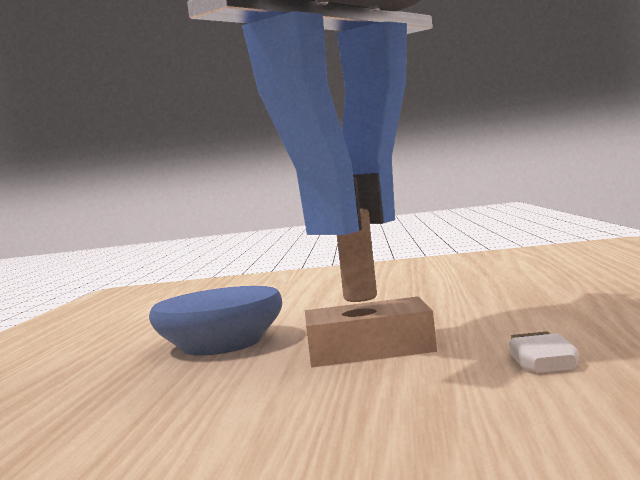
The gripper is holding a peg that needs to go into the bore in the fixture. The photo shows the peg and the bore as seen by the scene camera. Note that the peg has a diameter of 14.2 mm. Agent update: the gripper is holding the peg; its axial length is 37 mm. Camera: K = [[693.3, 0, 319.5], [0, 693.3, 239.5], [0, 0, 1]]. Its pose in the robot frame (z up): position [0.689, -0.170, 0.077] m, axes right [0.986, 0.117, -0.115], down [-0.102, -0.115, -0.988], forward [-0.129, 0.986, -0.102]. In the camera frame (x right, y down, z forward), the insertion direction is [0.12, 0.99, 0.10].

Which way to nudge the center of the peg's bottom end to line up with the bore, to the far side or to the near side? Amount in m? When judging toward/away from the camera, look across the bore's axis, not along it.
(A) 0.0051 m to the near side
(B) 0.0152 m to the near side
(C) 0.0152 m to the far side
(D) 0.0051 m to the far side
A

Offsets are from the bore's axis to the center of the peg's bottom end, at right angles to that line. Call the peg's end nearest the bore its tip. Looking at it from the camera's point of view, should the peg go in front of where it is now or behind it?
front

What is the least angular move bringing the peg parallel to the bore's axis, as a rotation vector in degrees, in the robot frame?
[-2, 0, 0]

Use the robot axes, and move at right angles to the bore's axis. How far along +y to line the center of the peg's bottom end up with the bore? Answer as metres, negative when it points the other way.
-0.0052

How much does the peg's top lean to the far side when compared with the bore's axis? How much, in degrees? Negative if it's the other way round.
-2

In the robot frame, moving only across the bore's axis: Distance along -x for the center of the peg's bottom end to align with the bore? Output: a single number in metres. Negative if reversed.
0.0008

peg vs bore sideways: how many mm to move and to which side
1.2 mm, left

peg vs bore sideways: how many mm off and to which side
1.2 mm, right

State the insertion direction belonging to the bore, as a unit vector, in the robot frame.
[0.00, 0.00, -1.00]

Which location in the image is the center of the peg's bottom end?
(360, 298)

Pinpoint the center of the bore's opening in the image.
(359, 312)

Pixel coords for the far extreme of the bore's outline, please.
(358, 309)

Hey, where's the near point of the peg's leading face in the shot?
(360, 301)

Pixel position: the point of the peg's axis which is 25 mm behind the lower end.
(354, 239)

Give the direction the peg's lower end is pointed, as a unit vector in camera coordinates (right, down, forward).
[0.11, 0.98, 0.14]

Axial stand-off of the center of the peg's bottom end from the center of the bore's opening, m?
0.0049 m

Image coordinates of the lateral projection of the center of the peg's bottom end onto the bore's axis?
(357, 300)

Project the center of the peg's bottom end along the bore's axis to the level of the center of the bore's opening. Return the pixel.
(361, 309)

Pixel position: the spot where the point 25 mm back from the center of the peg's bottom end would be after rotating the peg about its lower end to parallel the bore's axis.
(353, 239)
